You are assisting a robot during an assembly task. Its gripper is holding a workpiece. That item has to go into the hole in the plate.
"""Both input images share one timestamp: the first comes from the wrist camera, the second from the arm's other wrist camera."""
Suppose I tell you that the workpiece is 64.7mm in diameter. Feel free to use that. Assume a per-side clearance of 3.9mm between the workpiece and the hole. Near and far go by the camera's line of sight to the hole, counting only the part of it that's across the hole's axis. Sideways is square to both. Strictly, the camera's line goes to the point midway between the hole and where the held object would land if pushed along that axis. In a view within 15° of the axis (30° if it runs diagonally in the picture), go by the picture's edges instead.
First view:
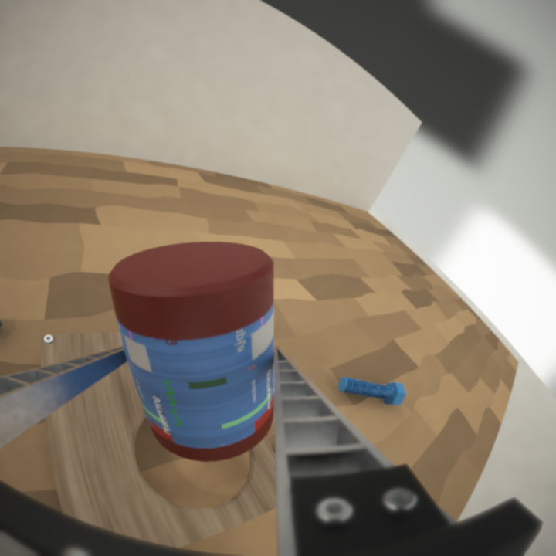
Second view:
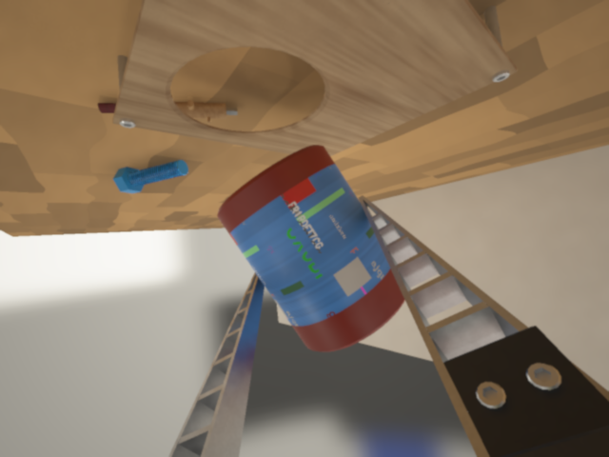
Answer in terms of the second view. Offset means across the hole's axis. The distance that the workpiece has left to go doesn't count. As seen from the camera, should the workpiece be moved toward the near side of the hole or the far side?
near

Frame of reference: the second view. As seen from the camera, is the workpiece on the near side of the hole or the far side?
far

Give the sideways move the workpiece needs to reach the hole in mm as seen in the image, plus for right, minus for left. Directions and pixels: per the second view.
-4.8 mm

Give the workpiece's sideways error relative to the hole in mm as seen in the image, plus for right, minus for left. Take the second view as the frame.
+4.8 mm

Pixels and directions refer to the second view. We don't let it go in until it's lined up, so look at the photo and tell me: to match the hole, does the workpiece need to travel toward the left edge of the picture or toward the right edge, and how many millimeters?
Toward the left edge, 4.8 mm

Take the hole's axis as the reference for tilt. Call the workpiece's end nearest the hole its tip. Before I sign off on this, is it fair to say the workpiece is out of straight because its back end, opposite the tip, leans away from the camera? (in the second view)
Yes

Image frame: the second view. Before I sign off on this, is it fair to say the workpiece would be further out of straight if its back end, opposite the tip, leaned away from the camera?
Yes

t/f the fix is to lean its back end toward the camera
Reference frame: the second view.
true

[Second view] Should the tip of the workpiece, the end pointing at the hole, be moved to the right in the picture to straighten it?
Yes
